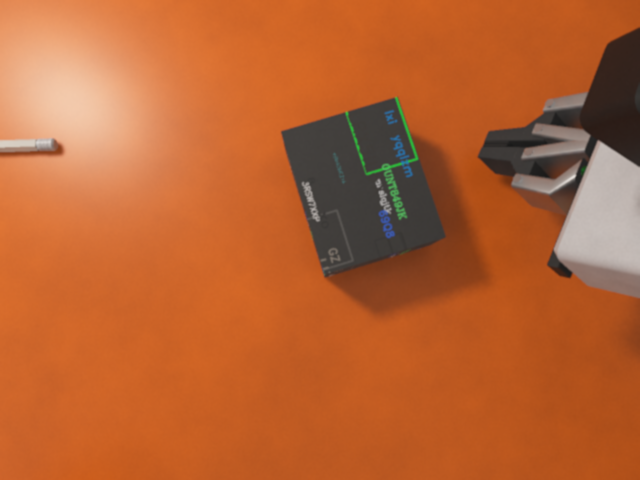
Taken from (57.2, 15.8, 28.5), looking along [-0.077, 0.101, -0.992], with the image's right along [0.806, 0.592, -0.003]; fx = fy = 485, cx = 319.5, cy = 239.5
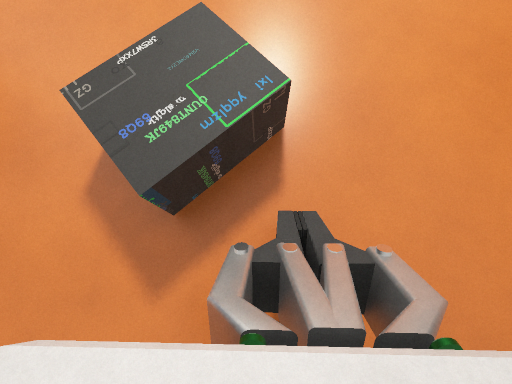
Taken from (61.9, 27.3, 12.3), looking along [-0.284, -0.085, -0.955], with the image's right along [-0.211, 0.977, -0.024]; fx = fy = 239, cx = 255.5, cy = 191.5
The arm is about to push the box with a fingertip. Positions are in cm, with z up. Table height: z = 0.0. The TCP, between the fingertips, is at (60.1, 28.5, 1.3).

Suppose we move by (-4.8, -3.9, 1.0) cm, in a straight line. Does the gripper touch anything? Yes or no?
Yes
